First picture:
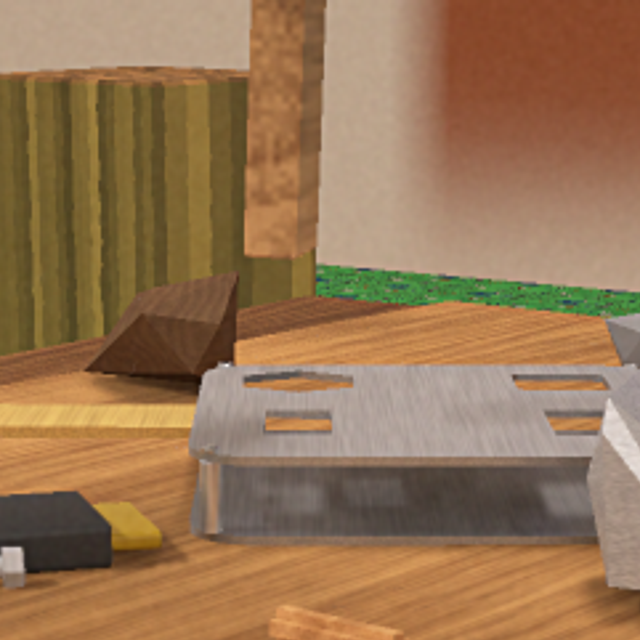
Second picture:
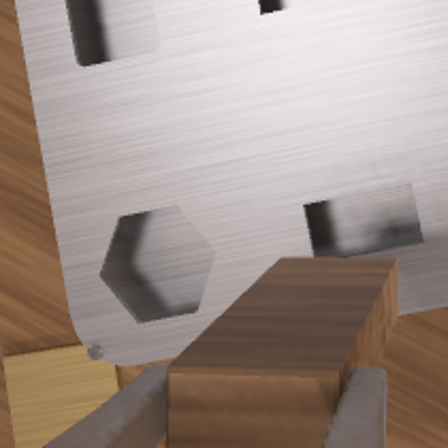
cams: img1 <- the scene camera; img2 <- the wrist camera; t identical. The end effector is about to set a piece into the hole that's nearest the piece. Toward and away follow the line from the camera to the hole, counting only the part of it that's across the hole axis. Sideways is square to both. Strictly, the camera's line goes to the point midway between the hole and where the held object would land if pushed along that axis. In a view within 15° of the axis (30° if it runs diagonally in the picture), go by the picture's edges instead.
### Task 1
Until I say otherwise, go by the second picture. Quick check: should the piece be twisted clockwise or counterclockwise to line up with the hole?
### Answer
counterclockwise

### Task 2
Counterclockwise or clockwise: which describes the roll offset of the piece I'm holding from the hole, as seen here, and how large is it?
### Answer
Clockwise, 11°.

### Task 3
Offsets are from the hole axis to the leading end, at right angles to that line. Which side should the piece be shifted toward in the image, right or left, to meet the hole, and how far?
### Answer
Left, 2.3 mm

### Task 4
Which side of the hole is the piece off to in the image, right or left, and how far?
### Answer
Right, 2.3 mm

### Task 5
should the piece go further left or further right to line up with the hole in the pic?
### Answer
further left

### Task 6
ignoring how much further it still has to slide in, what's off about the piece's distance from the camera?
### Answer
it's too far

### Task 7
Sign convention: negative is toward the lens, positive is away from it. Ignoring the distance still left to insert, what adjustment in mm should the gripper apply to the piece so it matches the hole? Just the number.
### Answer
-3.2

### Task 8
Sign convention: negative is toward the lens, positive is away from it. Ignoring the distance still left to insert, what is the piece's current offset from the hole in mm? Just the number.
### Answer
3.2

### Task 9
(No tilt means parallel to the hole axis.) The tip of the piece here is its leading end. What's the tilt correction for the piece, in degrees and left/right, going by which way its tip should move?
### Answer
2° left

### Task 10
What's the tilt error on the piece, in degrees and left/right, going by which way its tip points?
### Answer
2° right
